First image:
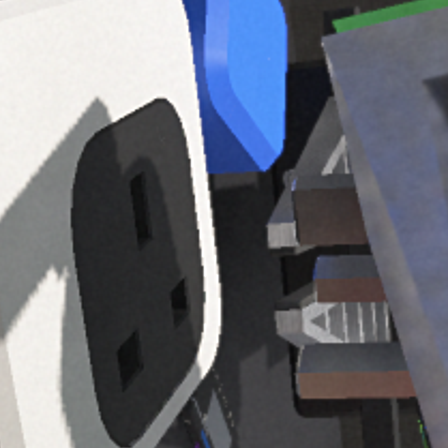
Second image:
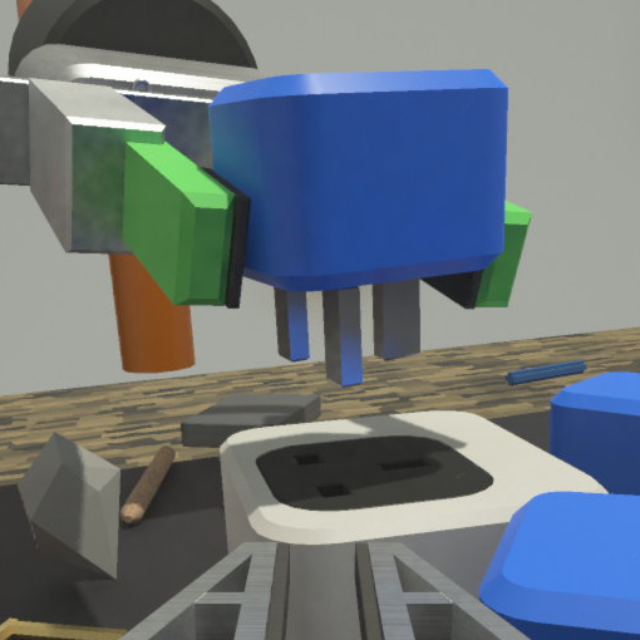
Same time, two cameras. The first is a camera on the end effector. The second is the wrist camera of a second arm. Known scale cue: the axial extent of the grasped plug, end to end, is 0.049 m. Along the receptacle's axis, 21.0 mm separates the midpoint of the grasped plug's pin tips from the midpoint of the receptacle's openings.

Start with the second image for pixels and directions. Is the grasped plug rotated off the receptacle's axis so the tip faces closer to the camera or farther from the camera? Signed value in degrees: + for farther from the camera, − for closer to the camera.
5
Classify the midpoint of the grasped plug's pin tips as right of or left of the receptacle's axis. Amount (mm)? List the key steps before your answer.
Tip at [362, 362], receptacle at [367, 468]
Gap along the axis ≈ 21.0 mm
Pushed straight in, it lands at [366, 468]
Its miss has a component of 1.2 px left
Scale that way ≈ 5.07 px/mm
Offset = 1.2 / 5.07 = 0.2 mm
Final answer: left, 0.2 mm
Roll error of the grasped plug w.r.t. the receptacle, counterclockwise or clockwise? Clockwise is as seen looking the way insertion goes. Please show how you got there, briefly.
Across its tip, its midline runs from [308, 371] to [415, 353]
Matched to the receptacle, that would run from [303, 368] to [420, 356]
So it's rolled about 13° counterclockwise
Final answer: counterclockwise
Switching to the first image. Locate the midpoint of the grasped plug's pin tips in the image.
[300, 261]
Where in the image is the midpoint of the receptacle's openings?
[148, 263]
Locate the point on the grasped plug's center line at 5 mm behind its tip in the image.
[339, 260]
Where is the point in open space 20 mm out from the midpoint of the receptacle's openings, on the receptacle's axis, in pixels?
[293, 260]
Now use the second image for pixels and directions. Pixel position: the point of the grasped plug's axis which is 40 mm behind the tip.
[355, 136]
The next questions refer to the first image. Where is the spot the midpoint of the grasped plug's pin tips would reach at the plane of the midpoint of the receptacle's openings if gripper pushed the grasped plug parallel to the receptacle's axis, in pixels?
[148, 265]
